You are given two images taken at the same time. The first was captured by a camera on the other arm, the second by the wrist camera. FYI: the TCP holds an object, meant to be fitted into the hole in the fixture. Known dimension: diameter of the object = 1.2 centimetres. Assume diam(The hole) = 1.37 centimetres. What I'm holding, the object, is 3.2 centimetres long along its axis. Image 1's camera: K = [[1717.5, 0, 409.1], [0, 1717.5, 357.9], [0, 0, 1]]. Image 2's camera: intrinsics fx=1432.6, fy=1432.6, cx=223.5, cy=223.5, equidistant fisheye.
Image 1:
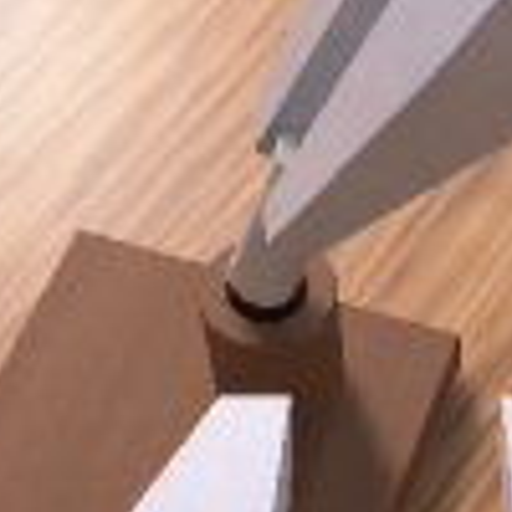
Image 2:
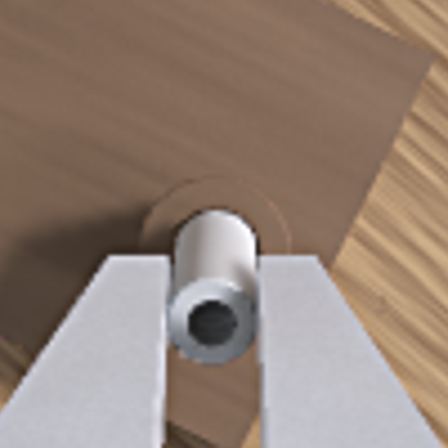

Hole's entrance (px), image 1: [267, 289]
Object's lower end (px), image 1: [261, 277]
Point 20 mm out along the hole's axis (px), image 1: [257, 216]
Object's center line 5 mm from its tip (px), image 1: [269, 259]
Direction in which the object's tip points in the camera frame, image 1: [-0.32, 0.55, 0.77]
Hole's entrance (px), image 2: [213, 254]
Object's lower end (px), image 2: [215, 249]
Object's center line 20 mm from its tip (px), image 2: [213, 293]
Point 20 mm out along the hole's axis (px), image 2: [212, 249]
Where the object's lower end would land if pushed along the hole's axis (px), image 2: [216, 250]
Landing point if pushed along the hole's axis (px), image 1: [263, 287]
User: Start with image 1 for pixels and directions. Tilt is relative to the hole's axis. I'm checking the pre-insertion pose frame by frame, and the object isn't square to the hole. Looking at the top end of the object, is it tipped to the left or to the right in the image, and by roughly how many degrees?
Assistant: To the right, about 20°
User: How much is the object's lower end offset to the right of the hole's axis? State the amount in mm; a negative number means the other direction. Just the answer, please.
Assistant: -0.7
